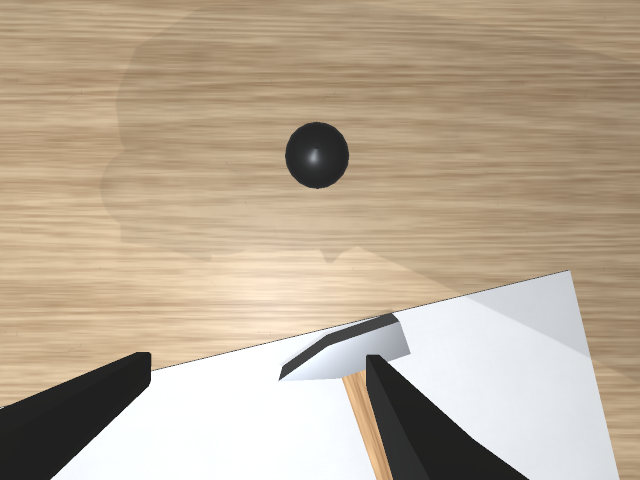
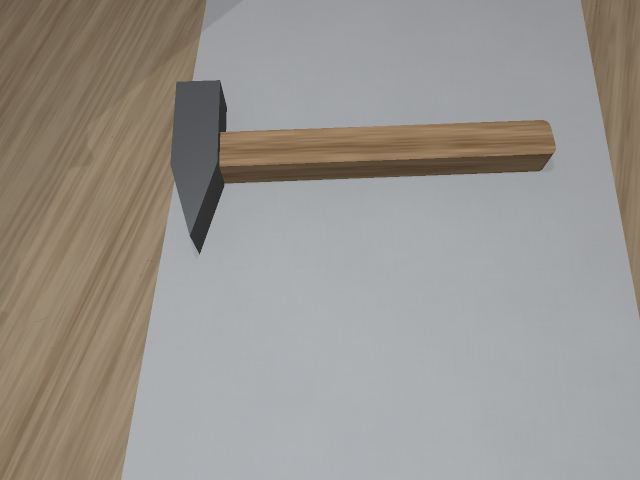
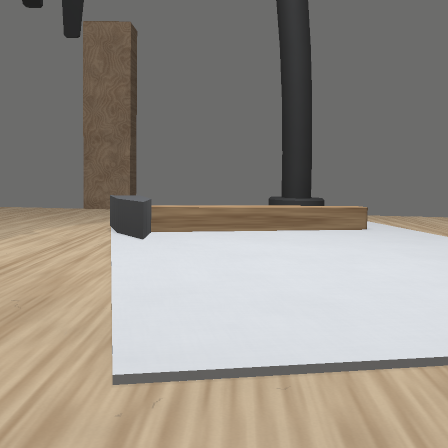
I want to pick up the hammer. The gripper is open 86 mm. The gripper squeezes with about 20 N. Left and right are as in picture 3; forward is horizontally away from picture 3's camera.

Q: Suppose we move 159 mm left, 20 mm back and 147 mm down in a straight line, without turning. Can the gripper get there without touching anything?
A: No
